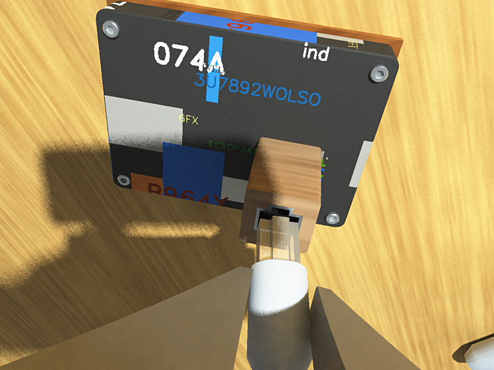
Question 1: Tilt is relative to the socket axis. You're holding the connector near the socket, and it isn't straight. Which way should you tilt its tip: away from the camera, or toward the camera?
away
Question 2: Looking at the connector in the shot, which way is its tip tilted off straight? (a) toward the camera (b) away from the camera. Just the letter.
a
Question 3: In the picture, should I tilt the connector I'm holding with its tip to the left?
No
